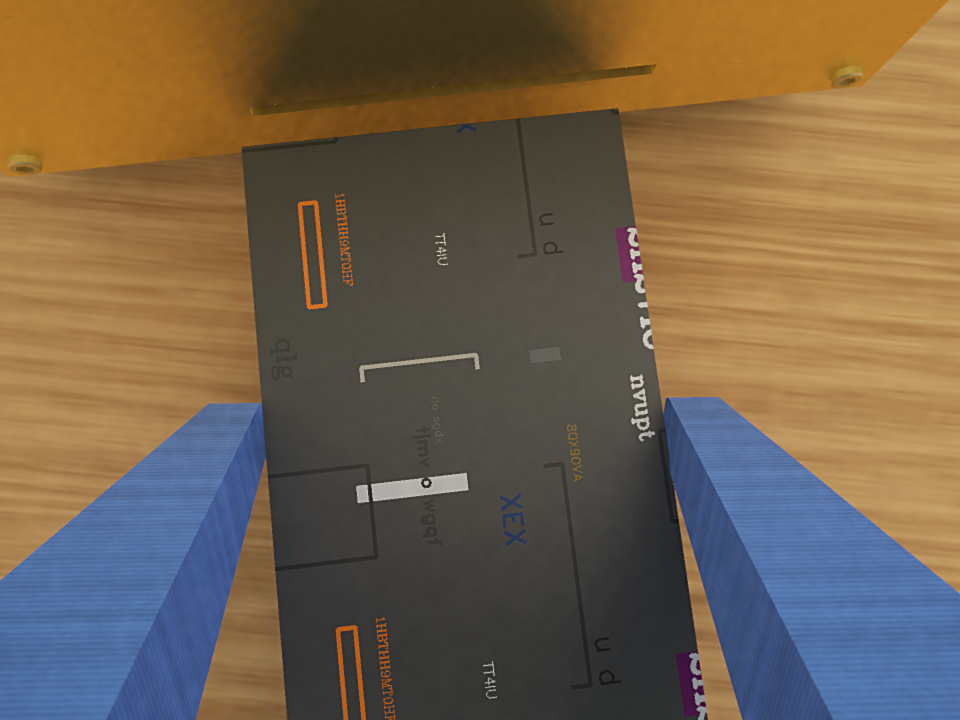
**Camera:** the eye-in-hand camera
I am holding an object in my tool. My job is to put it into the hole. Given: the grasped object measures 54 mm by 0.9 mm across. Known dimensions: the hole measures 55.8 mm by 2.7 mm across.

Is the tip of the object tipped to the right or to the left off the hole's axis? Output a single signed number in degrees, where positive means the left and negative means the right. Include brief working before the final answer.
Tip at (431, 127)
50 mm back along its center line: (471, 478)
If it were straight, that would be at (471, 478)
The difference has a component of 0.0 px to the left
At about 7.42 px/mm, that's 0.0 / 7.42 = 0.0 mm
Its tail end leans asin(0.0 / 50) = 0° that way
Answer: 0
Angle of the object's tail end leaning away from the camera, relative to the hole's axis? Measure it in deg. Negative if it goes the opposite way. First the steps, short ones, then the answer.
If it were straight, the object would be seen about 66° from end-on
It's seen about 66° from end-on
Its tail end leans 66 - 66 = 0°
Answer: 0
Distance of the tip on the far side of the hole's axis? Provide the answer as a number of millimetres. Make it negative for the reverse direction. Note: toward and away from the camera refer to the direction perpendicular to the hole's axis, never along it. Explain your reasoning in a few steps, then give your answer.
Tip at (431, 127), hole at (453, 90)
Gap along the axis ≈ 2.7 mm
Pushed straight in, it lands at (429, 109)
Its miss has a component of 16.8 px further from the camera
Scale that way ≈ 3.31 px/mm
Offset = 16.8 / 3.31 = 5.1 mm
Answer: 5.1
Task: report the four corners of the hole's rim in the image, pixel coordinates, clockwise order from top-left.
(247, 107), (656, 64), (652, 73), (253, 115)
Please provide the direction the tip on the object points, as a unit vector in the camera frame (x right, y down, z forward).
[-0.12, -0.98, 0.13]
